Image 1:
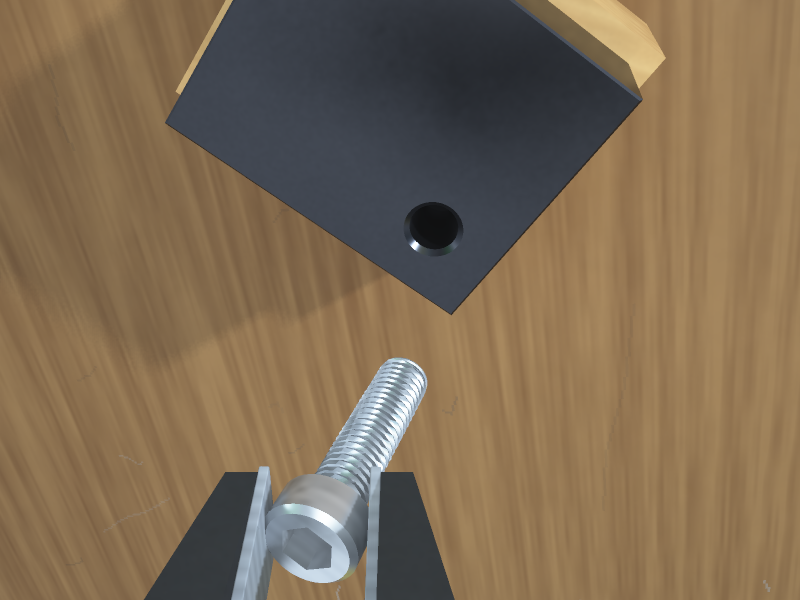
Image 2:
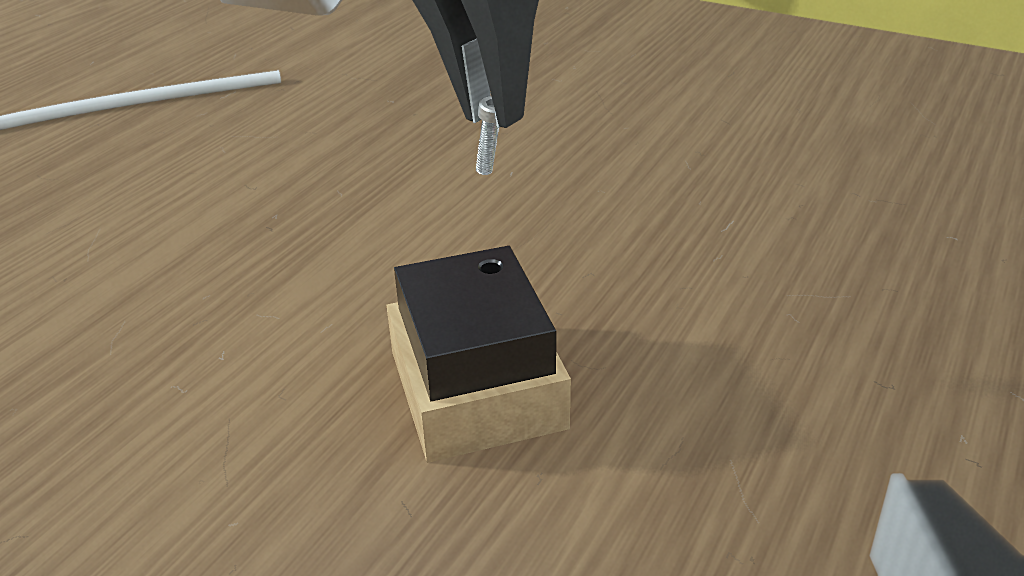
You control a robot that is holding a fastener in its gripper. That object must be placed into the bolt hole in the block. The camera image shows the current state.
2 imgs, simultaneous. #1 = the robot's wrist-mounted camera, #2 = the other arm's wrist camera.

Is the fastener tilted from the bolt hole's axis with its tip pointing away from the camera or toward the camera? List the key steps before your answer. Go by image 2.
Tip at [484, 170]
20 mm back along its center line: [492, 112]
If it were straight, that would be at [481, 107]
The difference has a component of 4.1 px toward the camera
At about 1.61 px/mm, that's 4.1 / 1.61 = 2.5 mm
Its rear end leans asin(2.5 / 20) = 7° that way, so its tip points away from the camera
Final answer: Away

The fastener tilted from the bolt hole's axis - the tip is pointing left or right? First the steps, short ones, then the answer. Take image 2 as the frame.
Tip at [484, 170]
20 mm back along its center line: [492, 112]
If it were straight, that would be at [481, 107]
The difference has a component of 10.6 px right
At about 3.62 px/mm, that's 10.6 / 3.62 = 2.9 mm
Its rear end leans asin(2.9 / 20) = 8° that way, so its tip points left
Final answer: Left

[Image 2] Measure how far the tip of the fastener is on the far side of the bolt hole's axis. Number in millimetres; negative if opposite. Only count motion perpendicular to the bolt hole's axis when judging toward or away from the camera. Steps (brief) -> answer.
Image 2: tip at [484, 170], bolt hole at [490, 266]
Image 1: tip at [403, 377], bolt hole at [433, 229]
Let g be the gap along the axis, d the offset away from image 2's camera, and s the offset to the right in image 2
s ≈ -0.7 mm
In image 2 it looks 27.9 mm out along the axis: 0.82 g + 0.58 d = 27.9
In image 1 it looks 0.3 mm across the axis (right is positive): 0.78 d - 0.63 s = 0.3
Solving: g = 34.2 mm, d = -0.2 mm
Final answer: -0.2
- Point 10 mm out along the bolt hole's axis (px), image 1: [425, 265]
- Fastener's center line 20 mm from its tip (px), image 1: [321, 522]
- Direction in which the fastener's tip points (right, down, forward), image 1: [0.32, -0.48, 0.82]
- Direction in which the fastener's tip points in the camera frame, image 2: [-0.13, 0.72, 0.69]
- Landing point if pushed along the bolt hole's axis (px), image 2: [488, 266]
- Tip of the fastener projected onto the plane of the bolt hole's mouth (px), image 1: [436, 225]

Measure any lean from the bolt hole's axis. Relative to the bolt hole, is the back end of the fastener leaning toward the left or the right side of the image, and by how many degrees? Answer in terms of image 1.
Toward the left side, 11 degrees

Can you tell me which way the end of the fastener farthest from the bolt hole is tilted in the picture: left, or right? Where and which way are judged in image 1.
Left
